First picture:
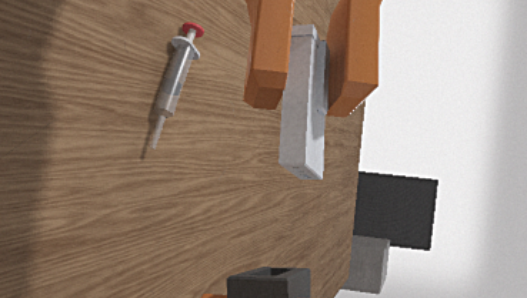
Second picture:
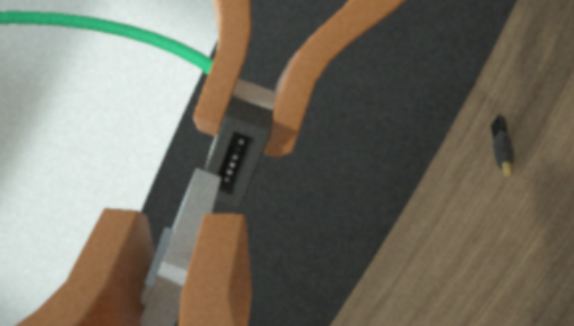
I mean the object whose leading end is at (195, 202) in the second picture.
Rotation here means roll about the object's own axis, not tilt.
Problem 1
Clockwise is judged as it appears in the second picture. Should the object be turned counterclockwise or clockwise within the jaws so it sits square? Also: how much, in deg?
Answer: counterclockwise, 24.5 degrees
